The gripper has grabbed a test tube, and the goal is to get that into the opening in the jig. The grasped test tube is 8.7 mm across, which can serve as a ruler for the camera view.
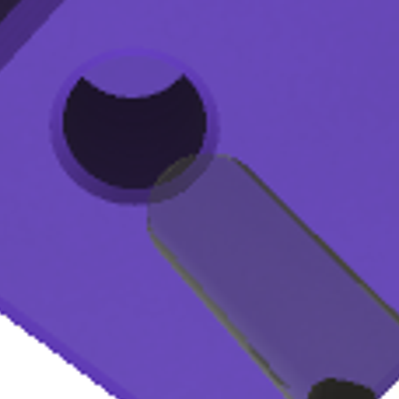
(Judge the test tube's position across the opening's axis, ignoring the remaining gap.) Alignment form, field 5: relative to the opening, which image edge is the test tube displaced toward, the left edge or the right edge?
Right edge
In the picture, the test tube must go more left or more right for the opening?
More left
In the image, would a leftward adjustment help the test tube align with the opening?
Yes
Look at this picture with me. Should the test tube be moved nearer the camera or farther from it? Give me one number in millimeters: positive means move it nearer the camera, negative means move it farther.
+5 mm
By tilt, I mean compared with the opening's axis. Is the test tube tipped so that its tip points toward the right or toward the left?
Its tip points toward the left.
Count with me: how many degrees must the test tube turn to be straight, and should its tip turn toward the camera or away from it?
3 degrees, away from the camera.
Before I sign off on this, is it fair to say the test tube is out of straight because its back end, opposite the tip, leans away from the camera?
Yes
